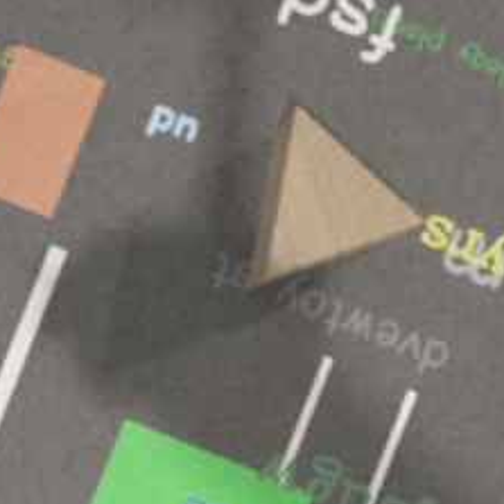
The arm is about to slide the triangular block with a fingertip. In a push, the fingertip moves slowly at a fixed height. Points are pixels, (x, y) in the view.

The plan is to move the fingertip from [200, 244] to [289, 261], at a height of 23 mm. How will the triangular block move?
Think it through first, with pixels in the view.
In the view, it goes mostly right.
The center of mass is at [316, 211]. Projected to the push's height, it's at [323, 206].
The push's line passes below the center of mass.
Pushing right, below the center of mass, turns it counterclockwise.
Answer: It slides, and turns counterclockwise by about 35° (seen from above).
